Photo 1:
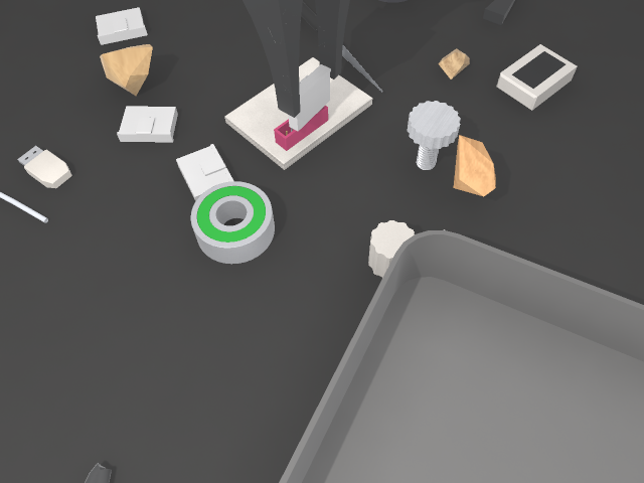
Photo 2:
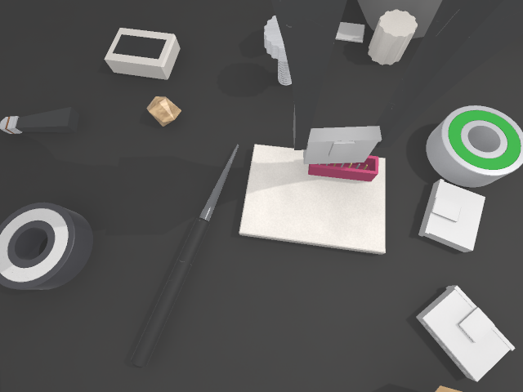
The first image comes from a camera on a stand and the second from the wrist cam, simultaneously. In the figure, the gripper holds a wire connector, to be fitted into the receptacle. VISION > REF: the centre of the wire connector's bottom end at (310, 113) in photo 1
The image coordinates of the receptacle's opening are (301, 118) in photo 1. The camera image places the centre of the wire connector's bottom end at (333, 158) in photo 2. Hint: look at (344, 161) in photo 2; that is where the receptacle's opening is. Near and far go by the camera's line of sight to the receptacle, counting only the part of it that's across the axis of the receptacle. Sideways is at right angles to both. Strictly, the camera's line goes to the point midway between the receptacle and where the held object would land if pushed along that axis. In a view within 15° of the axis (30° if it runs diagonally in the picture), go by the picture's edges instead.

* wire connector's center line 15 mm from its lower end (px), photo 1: (309, 95)
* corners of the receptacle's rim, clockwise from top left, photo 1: (277, 129), (316, 101), (324, 107), (285, 136)
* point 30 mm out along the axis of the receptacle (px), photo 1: (298, 80)
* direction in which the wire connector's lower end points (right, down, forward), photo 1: [0.02, 0.55, 0.84]
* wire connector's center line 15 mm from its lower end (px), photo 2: (338, 144)
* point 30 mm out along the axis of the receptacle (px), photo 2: (360, 131)
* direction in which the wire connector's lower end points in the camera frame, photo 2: [0.05, 0.32, 0.95]
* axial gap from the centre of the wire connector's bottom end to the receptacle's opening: 0.3 mm
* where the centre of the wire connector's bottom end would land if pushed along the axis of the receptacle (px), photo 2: (332, 158)
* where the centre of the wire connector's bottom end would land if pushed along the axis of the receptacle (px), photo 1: (310, 114)

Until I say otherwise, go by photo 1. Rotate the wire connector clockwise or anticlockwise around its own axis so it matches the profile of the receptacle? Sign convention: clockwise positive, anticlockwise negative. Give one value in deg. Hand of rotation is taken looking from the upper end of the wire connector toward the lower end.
8.9

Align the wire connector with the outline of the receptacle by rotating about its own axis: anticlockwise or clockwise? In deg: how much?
8.9 degrees clockwise

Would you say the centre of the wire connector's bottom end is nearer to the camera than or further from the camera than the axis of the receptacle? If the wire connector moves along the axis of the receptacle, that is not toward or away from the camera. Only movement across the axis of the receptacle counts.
further

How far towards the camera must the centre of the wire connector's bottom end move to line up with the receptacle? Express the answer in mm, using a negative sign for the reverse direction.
3.3

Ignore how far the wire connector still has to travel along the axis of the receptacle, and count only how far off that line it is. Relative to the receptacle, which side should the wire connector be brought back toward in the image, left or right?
Left

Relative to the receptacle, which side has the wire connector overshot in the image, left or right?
Right
